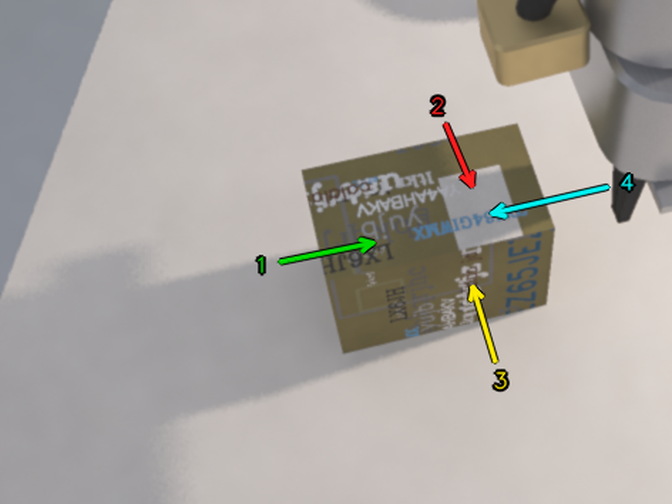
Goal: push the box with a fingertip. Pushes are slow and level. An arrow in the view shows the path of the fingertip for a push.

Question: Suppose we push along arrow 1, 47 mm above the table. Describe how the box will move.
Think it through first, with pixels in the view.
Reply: The push goes from (280, 261) to (372, 242).
In the view, it goes mostly right.
The center of mass is at (428, 240). Projected to the push's height, it's at (428, 231).
The push's line passes through the center of mass.
Pushing right, through the center of mass, slides it with almost no turn.
Answer: It slides along with almost no turn.
